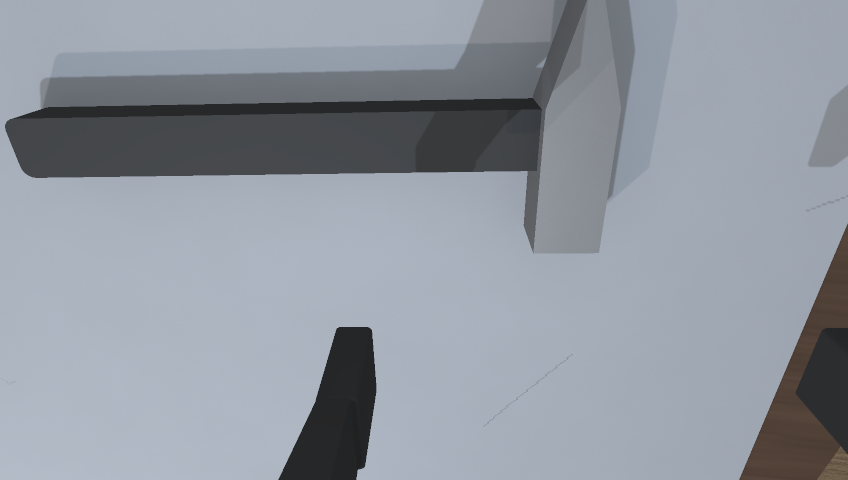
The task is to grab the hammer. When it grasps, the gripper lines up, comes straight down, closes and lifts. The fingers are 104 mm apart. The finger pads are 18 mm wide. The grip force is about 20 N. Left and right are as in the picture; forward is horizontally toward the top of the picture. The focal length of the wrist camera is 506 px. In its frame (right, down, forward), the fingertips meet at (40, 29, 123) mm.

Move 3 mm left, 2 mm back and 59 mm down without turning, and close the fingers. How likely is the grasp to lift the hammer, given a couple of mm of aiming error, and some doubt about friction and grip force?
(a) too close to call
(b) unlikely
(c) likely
a

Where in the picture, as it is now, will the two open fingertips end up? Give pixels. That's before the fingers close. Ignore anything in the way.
(383, 253) and (684, 253)
